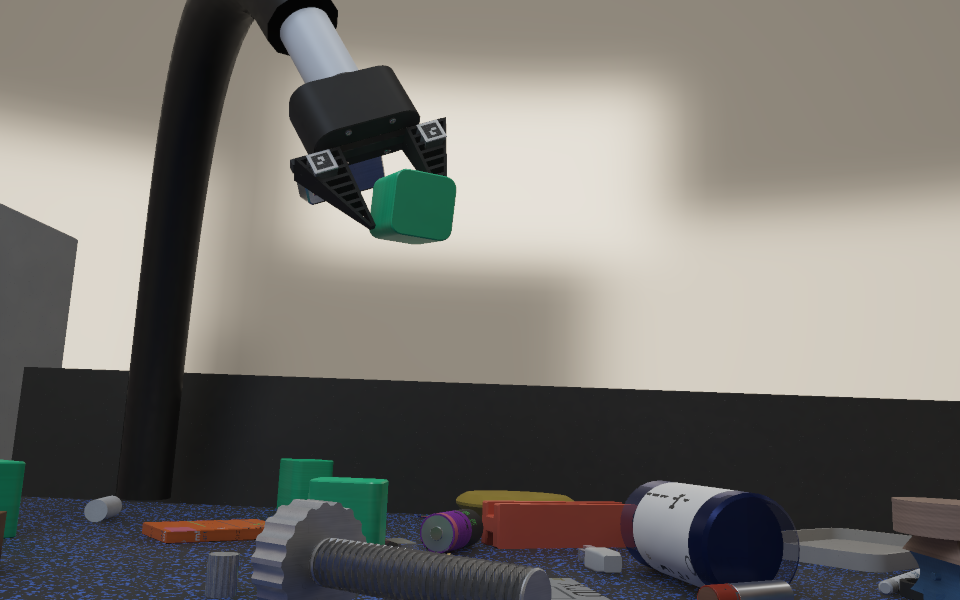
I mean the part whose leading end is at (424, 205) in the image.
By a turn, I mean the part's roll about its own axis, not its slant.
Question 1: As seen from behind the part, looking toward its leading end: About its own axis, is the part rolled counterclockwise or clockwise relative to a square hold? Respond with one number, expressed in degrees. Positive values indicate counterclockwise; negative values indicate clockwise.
26
